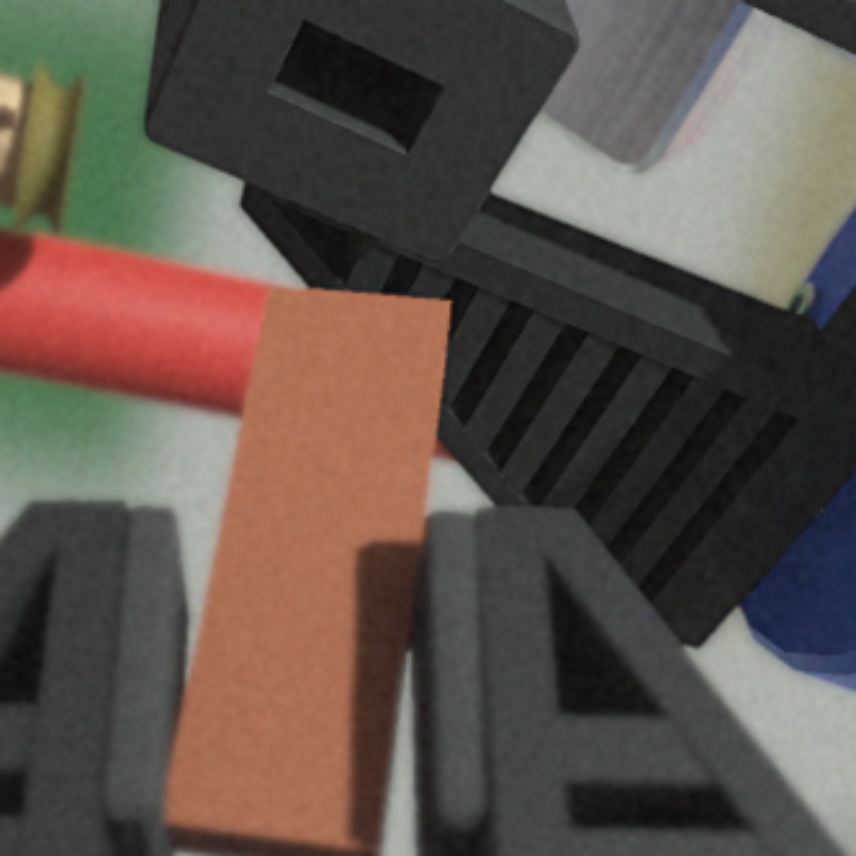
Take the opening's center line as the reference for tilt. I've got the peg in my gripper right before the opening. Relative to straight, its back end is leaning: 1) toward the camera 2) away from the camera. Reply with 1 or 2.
2
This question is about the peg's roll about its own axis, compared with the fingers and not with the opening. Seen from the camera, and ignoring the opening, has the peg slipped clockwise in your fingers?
No
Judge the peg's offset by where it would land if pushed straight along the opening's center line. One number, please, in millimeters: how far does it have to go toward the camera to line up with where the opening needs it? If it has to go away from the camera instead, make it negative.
+1.8 mm
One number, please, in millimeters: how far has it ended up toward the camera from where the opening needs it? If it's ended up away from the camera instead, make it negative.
-1.8 mm
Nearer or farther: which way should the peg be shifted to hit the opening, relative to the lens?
Nearer
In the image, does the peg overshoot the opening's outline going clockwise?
No.
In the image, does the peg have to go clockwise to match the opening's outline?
Yes.
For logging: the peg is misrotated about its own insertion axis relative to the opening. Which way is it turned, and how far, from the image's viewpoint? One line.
counterclockwise 26.7 degrees
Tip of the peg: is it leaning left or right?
Right.
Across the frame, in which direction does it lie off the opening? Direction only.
left
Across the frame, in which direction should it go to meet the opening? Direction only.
right
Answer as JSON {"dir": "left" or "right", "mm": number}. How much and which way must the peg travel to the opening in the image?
{"dir": "right", "mm": 1.2}
